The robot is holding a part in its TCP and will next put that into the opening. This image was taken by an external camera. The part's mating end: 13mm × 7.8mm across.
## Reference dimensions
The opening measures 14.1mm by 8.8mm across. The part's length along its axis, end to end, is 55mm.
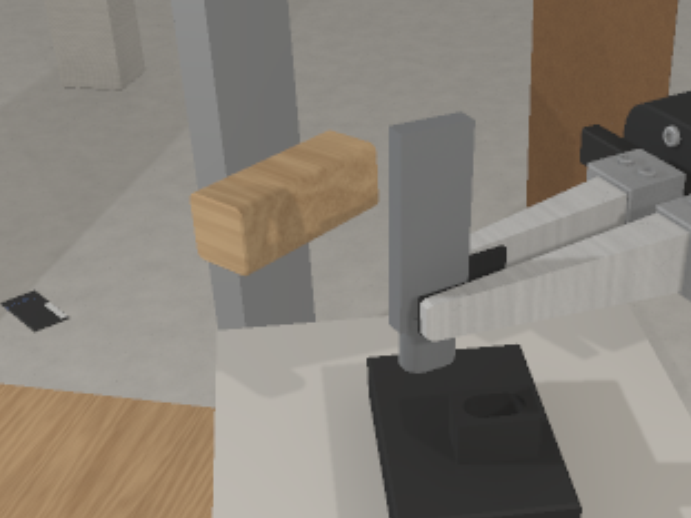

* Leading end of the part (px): [426, 360]
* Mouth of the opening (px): [494, 405]
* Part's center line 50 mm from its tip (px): [431, 145]
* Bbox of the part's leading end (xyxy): [400, 348, 453, 373]
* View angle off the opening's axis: 55°
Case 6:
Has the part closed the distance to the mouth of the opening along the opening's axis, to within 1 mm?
No
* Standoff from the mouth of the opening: 10.5 mm
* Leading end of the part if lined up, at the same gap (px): [495, 365]
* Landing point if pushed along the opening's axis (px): [427, 399]
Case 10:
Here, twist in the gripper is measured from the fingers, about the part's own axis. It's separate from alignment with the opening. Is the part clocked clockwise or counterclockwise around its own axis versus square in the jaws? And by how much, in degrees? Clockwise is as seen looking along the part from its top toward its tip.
0°
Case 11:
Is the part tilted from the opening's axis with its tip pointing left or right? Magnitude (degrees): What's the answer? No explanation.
Left, 2°
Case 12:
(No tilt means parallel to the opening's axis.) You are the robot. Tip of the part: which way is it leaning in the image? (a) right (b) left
b
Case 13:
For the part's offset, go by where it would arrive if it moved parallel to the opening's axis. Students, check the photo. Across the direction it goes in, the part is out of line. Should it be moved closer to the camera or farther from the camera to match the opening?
Closer
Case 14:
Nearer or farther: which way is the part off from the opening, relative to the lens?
Farther
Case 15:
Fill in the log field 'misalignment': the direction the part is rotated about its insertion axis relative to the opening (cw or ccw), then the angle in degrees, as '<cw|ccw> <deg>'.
ccw 23
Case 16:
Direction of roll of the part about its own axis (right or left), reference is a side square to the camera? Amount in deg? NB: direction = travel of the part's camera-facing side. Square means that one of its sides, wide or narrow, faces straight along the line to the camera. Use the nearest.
Right, 31°
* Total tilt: 2°
